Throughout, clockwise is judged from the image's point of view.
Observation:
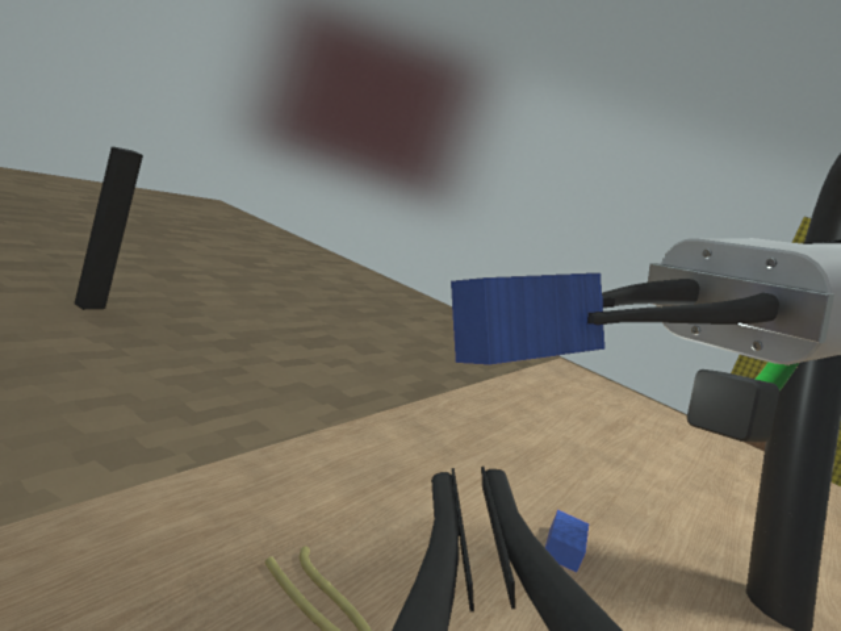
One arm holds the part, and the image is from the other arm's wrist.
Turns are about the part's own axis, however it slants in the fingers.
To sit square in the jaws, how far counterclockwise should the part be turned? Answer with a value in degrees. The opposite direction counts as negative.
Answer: -12.8
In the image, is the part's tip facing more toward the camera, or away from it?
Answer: Toward
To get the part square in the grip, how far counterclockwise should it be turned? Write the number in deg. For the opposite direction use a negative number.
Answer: -12.8
